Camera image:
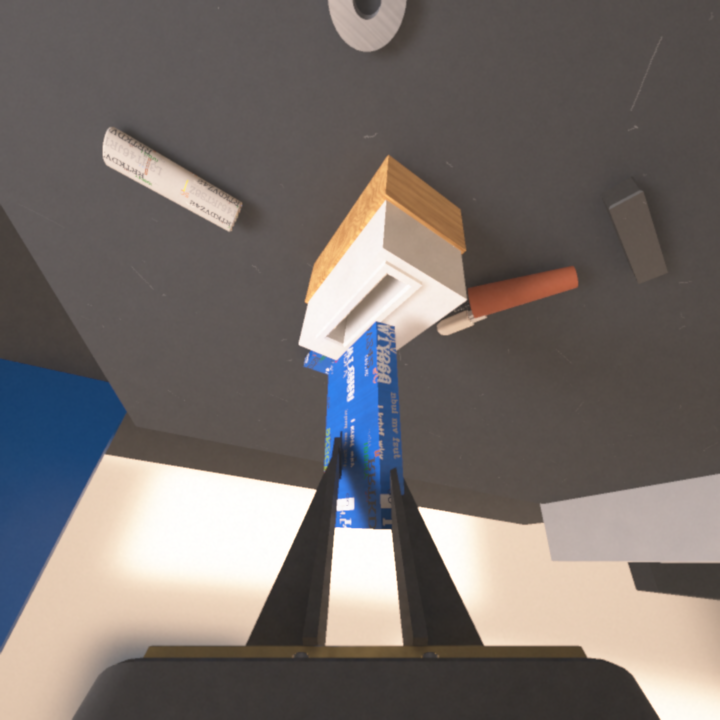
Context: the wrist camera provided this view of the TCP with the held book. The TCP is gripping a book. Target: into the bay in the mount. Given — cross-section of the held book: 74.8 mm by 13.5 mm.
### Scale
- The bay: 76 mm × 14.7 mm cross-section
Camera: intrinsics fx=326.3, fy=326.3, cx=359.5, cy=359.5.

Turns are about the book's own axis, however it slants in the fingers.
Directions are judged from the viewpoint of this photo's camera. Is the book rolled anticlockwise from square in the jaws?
no

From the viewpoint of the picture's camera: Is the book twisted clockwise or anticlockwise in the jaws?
clockwise

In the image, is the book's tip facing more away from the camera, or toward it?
away
